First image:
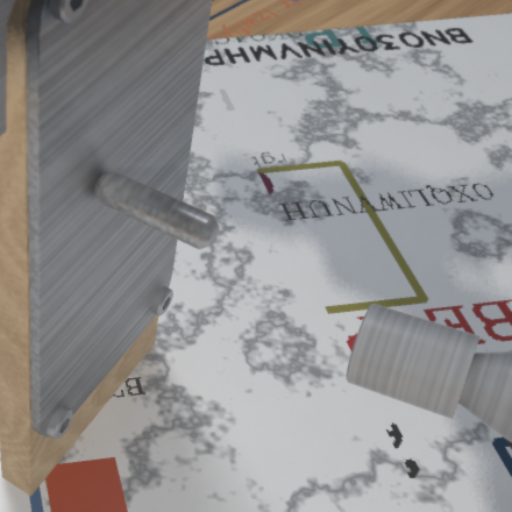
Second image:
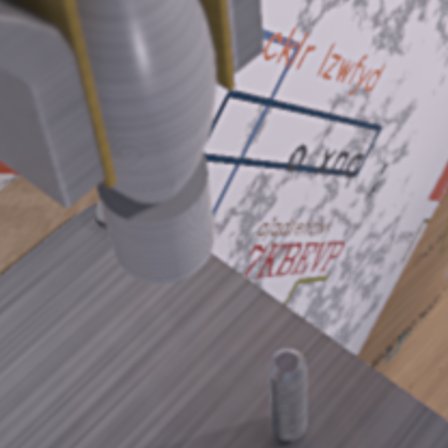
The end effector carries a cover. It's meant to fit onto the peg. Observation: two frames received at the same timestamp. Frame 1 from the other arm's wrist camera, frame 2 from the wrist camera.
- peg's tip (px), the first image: [214, 235]
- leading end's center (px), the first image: [359, 342]
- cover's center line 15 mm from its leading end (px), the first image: [460, 375]
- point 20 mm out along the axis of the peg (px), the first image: [337, 292]
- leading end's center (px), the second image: [164, 239]
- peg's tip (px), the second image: [287, 361]
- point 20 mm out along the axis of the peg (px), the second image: [284, 285]
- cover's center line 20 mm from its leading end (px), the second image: [148, 155]
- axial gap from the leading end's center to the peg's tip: 24.4 mm
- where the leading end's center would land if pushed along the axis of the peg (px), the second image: [181, 336]
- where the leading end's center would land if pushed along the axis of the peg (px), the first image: [221, 276]

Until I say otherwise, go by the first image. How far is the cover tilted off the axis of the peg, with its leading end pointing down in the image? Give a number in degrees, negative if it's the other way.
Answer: 7.7

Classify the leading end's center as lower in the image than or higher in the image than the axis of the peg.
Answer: lower

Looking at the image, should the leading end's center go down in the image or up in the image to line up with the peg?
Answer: up

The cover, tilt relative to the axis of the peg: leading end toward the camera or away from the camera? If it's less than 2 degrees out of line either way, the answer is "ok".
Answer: ok

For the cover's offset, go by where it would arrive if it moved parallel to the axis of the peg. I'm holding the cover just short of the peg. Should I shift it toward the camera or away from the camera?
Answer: I should shift it toward the camera.

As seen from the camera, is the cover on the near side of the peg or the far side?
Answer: far

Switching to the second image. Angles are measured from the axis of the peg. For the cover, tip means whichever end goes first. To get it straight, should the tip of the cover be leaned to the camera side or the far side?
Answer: Lean it 7.8° to the camera side.
